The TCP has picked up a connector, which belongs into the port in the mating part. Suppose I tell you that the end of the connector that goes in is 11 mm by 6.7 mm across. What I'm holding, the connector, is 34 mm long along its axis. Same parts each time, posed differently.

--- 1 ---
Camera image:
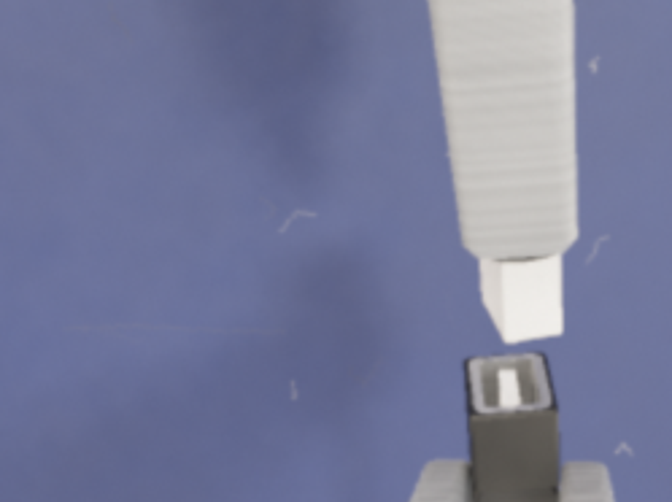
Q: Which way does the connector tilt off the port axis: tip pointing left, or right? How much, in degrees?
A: 0.6° right
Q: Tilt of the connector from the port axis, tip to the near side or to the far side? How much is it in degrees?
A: 1.5° to the far side
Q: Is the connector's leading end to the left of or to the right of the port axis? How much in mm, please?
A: 1.8 mm right
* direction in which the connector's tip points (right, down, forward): [0.07, 0.79, 0.61]

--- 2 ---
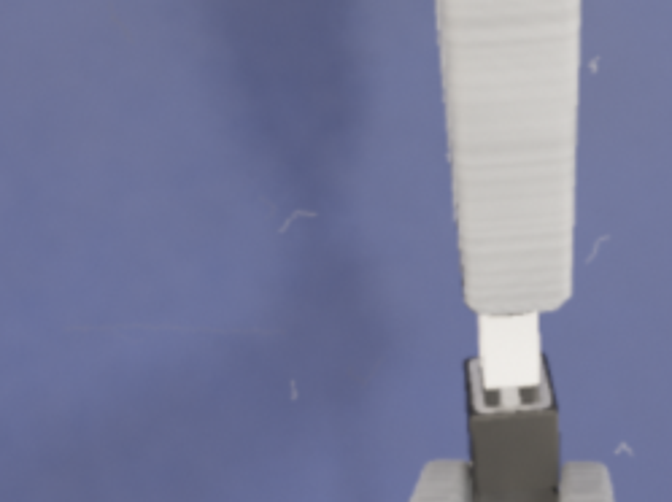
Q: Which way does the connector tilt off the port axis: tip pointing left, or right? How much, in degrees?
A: 0.0°
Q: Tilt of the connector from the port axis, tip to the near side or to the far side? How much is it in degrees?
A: 0.0°
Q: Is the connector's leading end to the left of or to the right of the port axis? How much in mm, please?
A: 0.0 mm
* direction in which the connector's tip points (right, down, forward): [0.06, 0.81, 0.59]

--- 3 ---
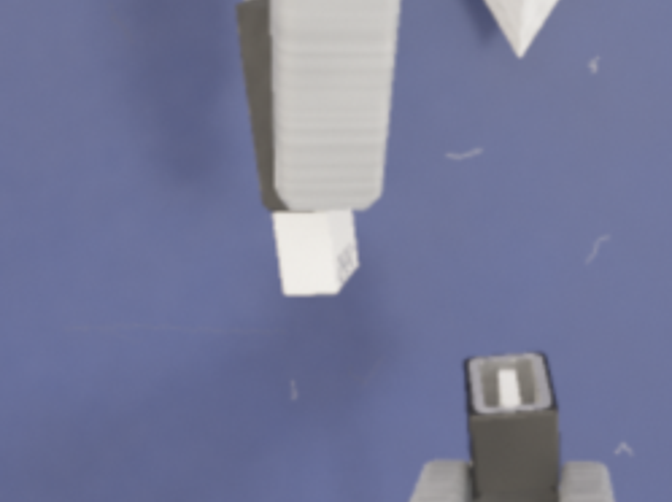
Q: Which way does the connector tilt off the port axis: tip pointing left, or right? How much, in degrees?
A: 0.2° right
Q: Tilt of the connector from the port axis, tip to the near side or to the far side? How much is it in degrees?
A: 8.3° to the near side
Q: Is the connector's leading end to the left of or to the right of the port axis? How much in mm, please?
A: 22.8 mm left
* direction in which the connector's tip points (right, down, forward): [0.07, 0.88, 0.46]

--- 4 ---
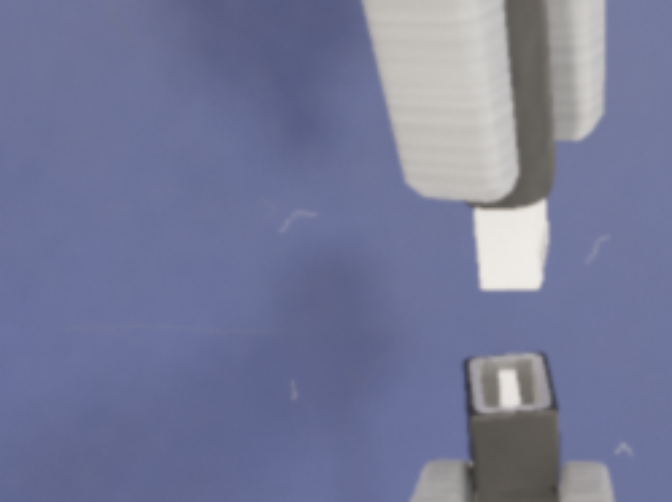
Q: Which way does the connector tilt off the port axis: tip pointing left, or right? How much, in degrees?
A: 2.2° right
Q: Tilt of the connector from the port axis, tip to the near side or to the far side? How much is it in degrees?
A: 0.9° to the far side
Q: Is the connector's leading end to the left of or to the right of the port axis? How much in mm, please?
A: 1.3 mm right
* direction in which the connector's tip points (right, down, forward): [0.10, 0.80, 0.60]

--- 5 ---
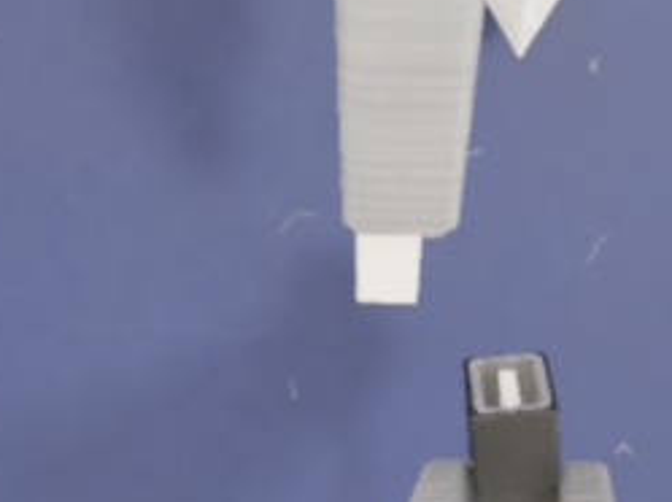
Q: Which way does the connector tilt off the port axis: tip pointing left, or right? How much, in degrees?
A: 8.0° left
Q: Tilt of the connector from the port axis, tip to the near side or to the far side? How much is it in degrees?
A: 8.2° to the far side
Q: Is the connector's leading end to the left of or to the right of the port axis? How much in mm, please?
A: 14.2 mm left
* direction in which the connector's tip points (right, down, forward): [-0.09, 0.72, 0.69]

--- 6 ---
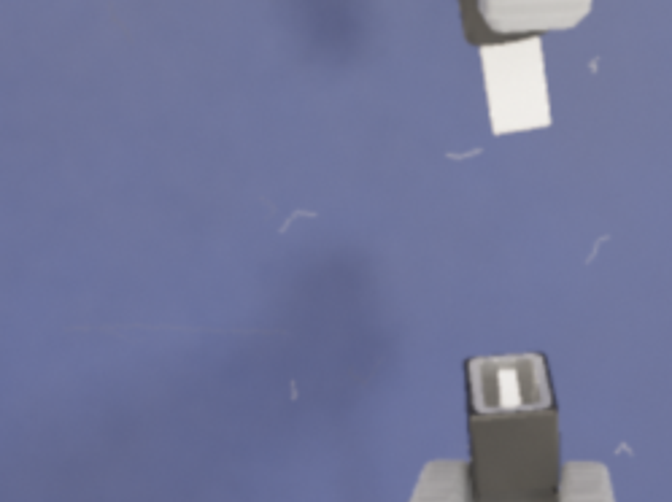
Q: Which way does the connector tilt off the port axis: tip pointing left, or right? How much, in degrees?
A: 6.2° right
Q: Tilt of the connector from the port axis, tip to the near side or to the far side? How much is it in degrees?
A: 1.3° to the near side
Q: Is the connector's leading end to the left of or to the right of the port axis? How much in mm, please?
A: 2.6 mm right
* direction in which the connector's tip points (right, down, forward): [0.17, 0.81, 0.56]

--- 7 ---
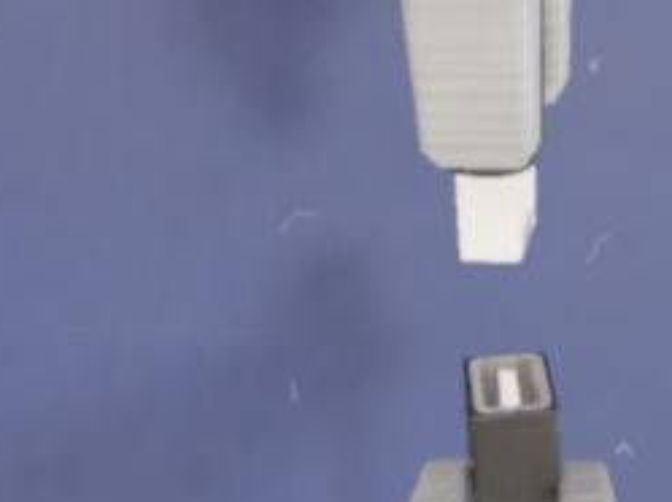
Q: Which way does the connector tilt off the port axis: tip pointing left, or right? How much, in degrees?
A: 0.0°
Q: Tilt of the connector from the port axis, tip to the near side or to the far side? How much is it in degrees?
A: 0.0°
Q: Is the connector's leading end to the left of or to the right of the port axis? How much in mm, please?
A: 0.5 mm left
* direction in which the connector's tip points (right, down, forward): [0.06, 0.81, 0.59]

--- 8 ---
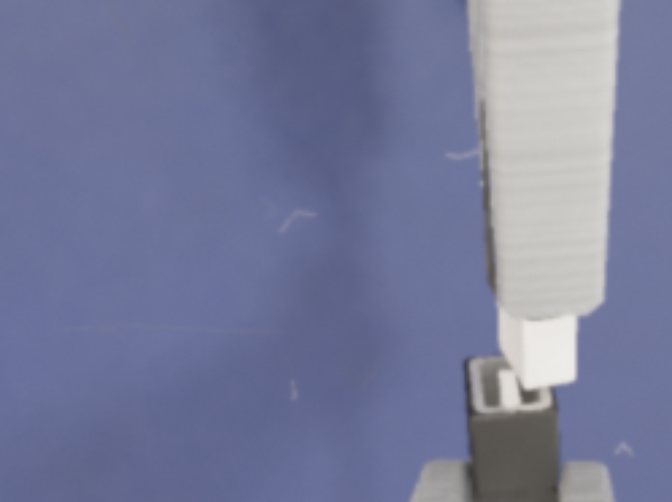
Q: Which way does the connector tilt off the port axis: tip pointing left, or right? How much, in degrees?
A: 0.4° left
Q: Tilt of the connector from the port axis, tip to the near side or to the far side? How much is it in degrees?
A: 2.7° to the far side
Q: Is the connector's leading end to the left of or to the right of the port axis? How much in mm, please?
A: 3.7 mm right
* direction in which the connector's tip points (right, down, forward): [0.05, 0.78, 0.63]
